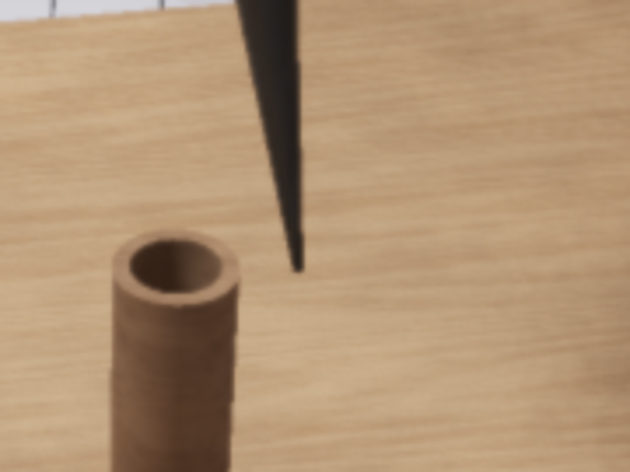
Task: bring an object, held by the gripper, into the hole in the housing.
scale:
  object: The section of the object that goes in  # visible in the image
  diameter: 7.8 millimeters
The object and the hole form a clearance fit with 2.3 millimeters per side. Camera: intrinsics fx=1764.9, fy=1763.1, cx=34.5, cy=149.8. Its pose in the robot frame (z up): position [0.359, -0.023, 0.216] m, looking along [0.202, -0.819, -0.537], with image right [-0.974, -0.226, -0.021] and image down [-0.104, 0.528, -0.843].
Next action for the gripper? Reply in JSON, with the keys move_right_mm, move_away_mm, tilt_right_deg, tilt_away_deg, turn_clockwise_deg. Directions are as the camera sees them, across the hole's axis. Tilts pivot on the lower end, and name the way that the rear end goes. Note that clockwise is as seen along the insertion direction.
{"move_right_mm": -15.7, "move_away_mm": 1.7, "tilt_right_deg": 8, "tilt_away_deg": 7, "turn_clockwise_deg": 0}
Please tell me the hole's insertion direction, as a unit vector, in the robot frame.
[0.00, 0.00, -1.00]
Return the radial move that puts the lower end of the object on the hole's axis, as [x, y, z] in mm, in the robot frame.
[15.8, 0.0, 0.0]
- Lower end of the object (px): (298, 269)
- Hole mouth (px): (175, 265)
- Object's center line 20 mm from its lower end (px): (284, 149)
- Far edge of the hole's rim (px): (178, 238)
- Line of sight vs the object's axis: 47 degrees
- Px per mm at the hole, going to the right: 7.7
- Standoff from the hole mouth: 1.8 mm
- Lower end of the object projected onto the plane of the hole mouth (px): (297, 280)
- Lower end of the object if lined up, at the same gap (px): (176, 255)
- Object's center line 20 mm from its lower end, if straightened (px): (307, 137)
